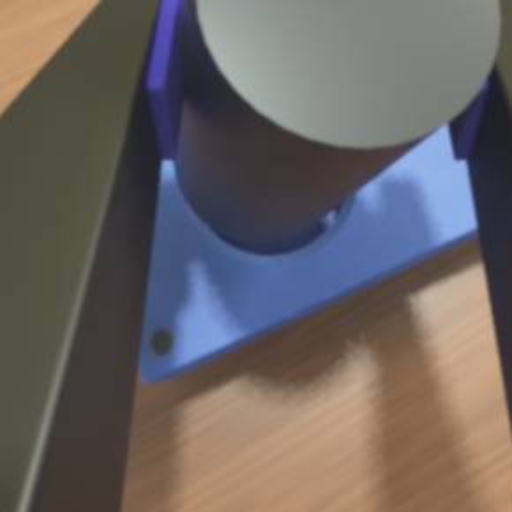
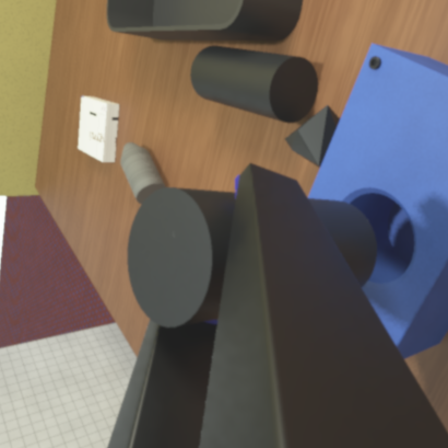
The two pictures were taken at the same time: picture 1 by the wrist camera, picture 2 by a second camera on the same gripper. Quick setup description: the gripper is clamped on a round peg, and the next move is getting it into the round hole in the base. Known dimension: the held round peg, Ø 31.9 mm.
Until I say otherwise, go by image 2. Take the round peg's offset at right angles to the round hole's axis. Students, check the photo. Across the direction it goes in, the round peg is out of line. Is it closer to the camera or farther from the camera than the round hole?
Farther
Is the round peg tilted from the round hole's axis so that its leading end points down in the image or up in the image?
Down
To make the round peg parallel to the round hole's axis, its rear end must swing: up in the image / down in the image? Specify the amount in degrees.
Down, 3.8 degrees
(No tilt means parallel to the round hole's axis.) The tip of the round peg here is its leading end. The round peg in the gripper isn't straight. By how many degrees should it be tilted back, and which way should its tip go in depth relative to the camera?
8.8°, tip toward the camera
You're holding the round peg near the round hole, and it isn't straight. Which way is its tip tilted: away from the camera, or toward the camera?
away
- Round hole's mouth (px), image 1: [269, 172]
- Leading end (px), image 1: [260, 153]
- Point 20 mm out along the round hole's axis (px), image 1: [266, 149]
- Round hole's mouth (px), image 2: [370, 238]
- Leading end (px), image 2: [333, 247]
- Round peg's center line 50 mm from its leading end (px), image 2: [227, 252]
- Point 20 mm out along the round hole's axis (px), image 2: [333, 244]
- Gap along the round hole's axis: 19.3 mm
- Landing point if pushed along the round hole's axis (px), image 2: [369, 241]
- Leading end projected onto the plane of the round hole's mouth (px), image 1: [263, 175]
